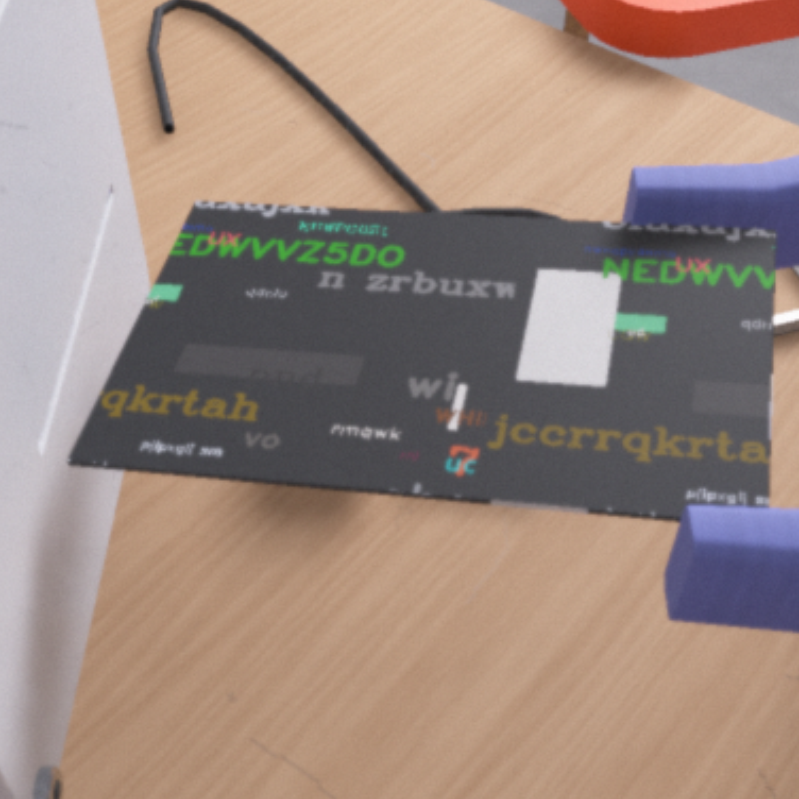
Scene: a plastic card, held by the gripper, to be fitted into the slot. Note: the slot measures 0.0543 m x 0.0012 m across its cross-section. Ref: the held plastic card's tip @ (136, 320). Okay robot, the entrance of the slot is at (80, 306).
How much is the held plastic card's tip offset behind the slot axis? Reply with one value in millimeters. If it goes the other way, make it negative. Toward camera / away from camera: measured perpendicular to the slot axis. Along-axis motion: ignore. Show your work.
Tip at (136, 320), slot at (80, 306)
Gap along the axis ≈ 8.0 mm
Pushed straight in, it lands at (78, 318)
Its miss has a component of 2.1 px toward the viewer
Scale that way ≈ 1.97 px/mm
Offset = 2.1 / 1.97 = 1.1 mm
Answer: -1.1
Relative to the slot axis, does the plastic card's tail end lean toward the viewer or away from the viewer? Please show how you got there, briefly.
If it were straight, the plastic card would be seen about 77° from end-on
It's seen about 65° from end-on
Its tail end leans 77 - 65 = 12° toward the viewer, so its tip points away from the viewer
Answer: toward
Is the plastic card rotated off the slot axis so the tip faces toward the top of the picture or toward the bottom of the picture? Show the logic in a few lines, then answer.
Tip at (136, 320)
50 mm back along its center line: (492, 345)
If it were straight, that would be at (495, 332)
The difference has a component of 12.6 px toward the bottom of the picture
At about 7.53 px/mm, that's 12.6 / 7.53 = 1.7 mm
Its tail end leans asin(1.7 / 50) = 2° that way, so its tip points toward the top of the picture
Answer: up
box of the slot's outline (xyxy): [41, 190, 112, 445]
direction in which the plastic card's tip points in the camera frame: [-0.98, -0.11, 0.17]
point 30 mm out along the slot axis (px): (295, 313)
